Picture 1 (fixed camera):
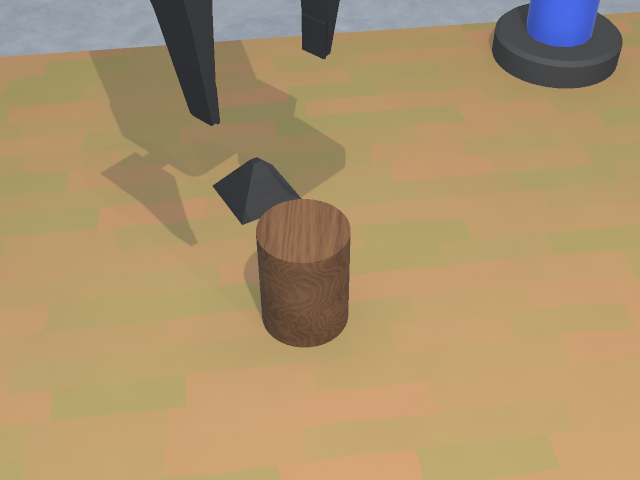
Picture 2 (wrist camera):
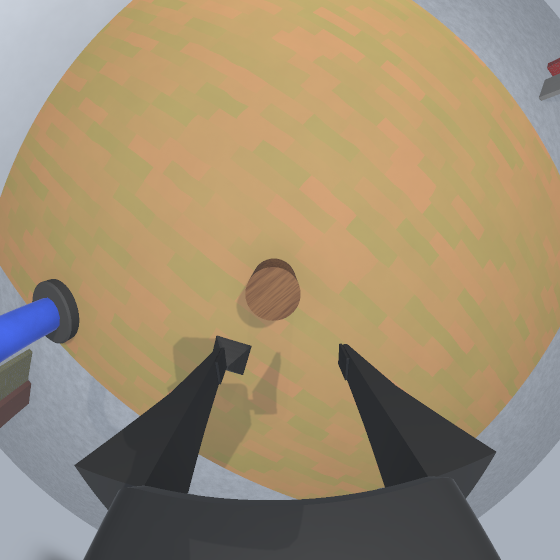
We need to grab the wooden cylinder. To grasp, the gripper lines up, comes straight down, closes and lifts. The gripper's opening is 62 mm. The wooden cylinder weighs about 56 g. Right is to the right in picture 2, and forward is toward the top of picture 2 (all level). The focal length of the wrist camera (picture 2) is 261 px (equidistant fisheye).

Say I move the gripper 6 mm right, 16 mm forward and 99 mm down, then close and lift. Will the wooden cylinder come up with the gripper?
No.

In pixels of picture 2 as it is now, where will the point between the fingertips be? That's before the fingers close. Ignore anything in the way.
(287, 286)

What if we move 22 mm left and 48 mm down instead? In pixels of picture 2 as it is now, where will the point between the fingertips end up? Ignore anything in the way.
(250, 325)

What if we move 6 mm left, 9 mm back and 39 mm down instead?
(272, 341)
